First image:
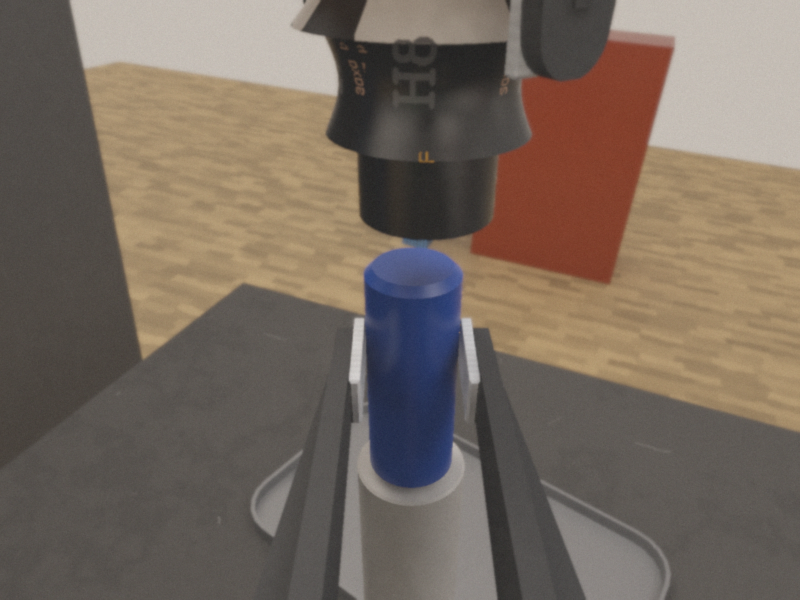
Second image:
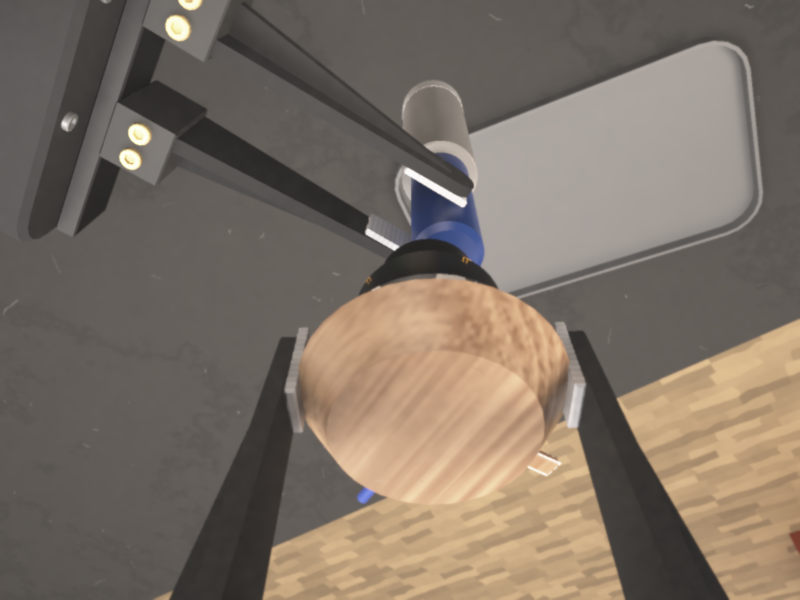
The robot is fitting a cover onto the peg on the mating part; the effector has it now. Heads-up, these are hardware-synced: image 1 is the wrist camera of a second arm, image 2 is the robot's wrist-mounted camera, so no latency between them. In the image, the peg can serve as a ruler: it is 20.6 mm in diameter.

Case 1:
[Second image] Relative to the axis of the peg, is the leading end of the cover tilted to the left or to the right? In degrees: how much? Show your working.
Leading end at (427,280)
50 mm back along its center line: (434,419)
If it were straight, that would be at (434,419)
The difference has a component of 0.0 px to the right
At about 5.22 px/mm, that's 0.0 / 5.22 = 0.0 mm
Its rear end leans asin(0.0 / 50) = 0° that way
Answer: 0°

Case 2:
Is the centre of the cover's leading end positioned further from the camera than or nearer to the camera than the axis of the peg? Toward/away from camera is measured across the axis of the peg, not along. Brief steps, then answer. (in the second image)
The second image: leading end at (427,280), peg at (448,257)
The first image: leading end at (425,212), peg at (413,265)
Let g be the gap along the axis, d the offset away from the second image's camera, and s the offset to the right in the second image
s ≈ -6.1 mm
In the second image it looks 5.3 mm out along the axis: 0.51 g + 0.86 d + 0.03 s = 5.3
In the first image it looks 9.8 mm out along the axis: 0.89 g + 0.29 d + 0.37 s = 9.8
Solving: g = 14.2 mm, d = -2.1 mm
Answer: Nearer
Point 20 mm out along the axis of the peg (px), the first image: (414,171)
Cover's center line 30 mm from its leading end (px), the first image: (430,37)
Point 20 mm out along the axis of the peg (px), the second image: (452,297)
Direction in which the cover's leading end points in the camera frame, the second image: [0.01, -0.56, 0.83]
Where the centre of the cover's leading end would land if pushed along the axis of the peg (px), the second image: (426,252)
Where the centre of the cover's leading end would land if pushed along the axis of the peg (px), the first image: (424,279)

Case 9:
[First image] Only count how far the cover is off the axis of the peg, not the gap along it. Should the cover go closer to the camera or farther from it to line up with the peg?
Farther

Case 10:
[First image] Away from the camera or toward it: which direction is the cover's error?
Toward the camera.
